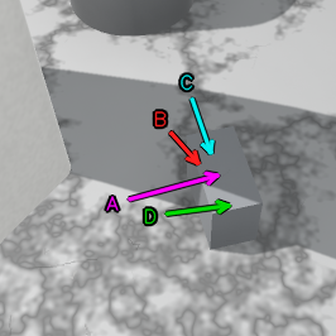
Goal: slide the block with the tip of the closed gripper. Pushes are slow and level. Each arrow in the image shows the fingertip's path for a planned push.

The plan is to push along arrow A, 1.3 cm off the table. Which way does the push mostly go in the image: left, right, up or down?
right

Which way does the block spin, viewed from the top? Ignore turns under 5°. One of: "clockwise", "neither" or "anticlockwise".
clockwise
